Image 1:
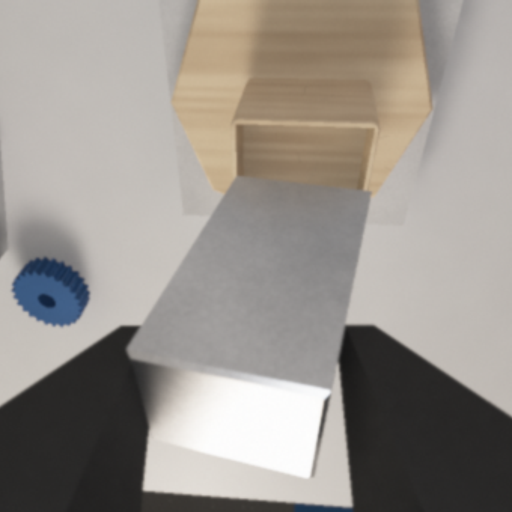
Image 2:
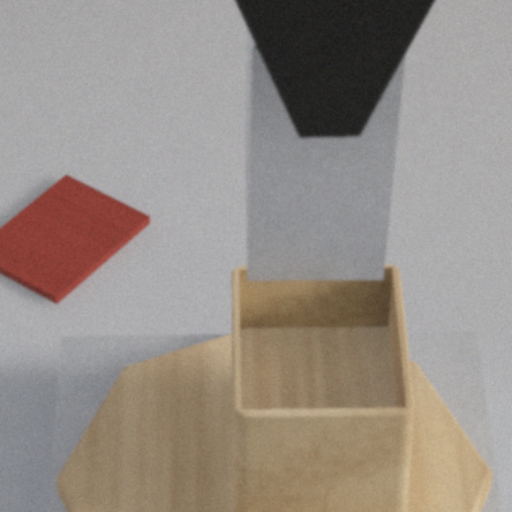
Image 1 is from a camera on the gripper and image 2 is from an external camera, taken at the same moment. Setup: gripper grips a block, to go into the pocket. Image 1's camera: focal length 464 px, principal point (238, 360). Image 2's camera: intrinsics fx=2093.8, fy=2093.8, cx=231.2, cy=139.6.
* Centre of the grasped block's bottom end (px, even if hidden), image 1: (299, 228)
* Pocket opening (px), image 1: (299, 180)
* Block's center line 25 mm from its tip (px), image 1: (272, 297)
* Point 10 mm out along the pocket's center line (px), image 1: (298, 198)
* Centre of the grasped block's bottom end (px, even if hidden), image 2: (312, 215)
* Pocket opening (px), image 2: (319, 335)
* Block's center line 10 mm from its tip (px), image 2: (314, 175)
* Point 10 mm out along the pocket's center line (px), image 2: (320, 293)
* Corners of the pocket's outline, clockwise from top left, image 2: (238, 269), (392, 267), (406, 407), (241, 409)
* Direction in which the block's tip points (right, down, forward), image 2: [-0.01, 0.66, 0.75]
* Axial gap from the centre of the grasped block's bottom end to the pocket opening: 27 mm
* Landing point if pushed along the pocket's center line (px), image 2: (309, 332)
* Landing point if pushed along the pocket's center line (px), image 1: (303, 173)

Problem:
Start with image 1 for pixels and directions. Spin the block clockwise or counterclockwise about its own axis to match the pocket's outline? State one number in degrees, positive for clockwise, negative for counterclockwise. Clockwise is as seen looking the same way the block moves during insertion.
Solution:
0

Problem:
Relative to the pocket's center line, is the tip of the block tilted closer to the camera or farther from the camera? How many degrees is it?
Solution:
1° closer

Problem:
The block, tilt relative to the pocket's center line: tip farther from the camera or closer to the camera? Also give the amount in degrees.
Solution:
1° closer

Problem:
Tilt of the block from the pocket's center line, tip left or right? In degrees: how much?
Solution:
9° right

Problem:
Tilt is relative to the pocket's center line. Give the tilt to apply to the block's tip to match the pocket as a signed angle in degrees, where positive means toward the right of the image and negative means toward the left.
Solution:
-9°

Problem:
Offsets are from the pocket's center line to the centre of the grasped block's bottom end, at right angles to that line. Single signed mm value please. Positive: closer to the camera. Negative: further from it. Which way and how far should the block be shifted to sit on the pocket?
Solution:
-2

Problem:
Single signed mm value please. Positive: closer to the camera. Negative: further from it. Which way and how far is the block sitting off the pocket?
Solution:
2

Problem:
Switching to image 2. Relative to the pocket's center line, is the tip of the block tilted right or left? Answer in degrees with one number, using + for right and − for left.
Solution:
-1

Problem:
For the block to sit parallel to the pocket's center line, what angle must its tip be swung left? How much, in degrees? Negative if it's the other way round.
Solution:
-1
